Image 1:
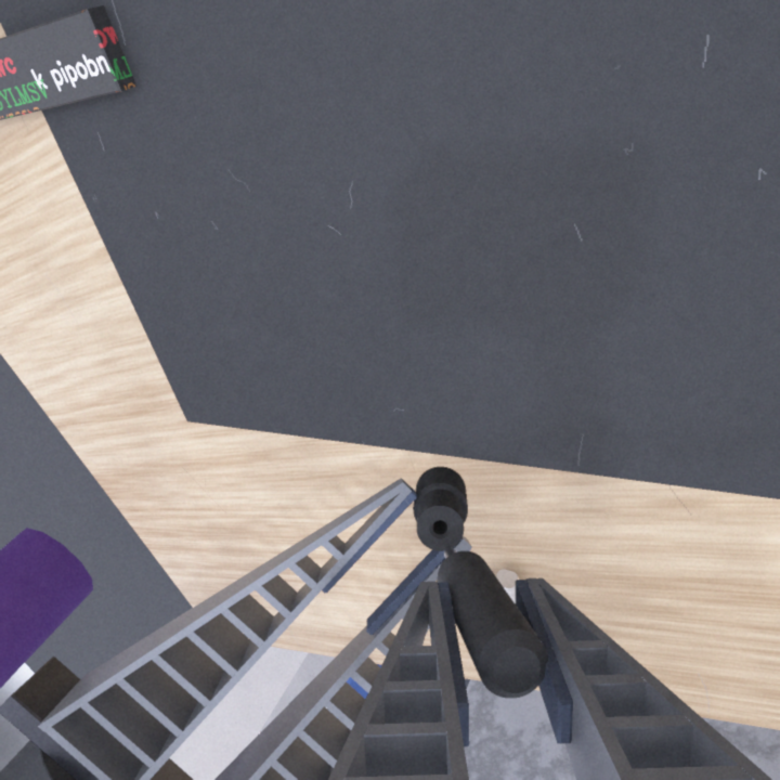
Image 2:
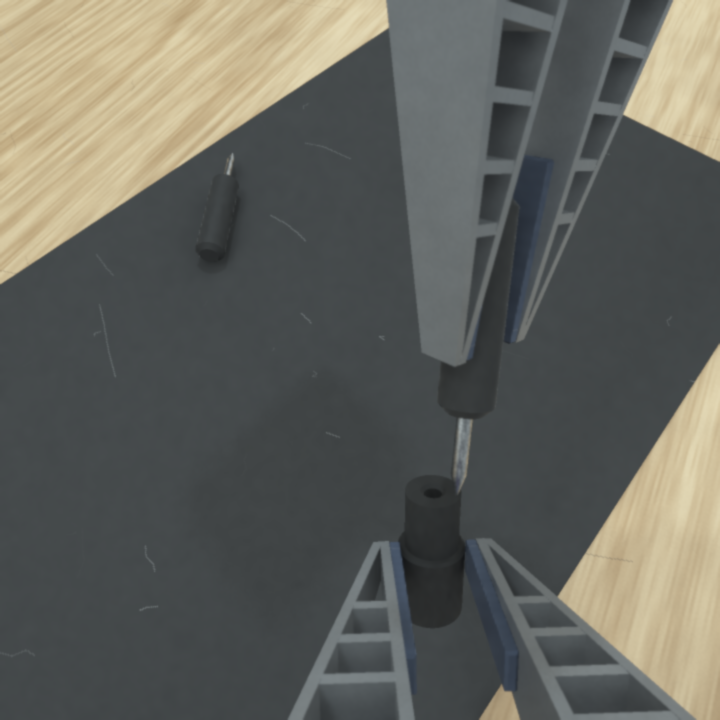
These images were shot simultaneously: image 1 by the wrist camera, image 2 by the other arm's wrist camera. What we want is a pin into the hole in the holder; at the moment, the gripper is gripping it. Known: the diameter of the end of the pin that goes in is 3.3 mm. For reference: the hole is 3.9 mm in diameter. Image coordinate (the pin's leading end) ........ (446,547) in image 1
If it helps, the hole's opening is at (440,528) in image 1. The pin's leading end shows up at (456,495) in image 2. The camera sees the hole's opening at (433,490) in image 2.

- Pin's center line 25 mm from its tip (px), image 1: (468,584)
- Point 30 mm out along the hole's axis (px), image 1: (439,580)
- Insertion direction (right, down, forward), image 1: [0.08, -0.16, 0.98]
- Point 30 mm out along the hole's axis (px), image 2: (437,361)
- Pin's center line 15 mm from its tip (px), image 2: (463,428)
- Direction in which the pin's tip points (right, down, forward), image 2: [-0.06, 0.97, 0.23]
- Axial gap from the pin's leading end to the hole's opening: 0 mm
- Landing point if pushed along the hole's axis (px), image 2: (456,496)
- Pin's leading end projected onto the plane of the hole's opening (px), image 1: (446,546)

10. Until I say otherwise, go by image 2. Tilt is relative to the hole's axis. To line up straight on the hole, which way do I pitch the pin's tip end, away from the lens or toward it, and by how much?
Away from the lens, 10°

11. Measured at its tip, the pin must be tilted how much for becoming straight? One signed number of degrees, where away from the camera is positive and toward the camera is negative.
+10°

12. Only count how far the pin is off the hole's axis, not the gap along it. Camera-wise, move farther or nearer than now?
Farther

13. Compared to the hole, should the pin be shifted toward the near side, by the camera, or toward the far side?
Toward the far side, 1 mm.

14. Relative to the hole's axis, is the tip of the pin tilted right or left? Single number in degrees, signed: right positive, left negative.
-3

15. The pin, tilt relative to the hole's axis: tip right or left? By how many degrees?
3 deg left

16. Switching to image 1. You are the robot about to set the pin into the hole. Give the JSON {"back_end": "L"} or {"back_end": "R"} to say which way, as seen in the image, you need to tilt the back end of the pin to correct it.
{"back_end": "L"}

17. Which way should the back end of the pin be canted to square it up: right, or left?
It should be canted left.
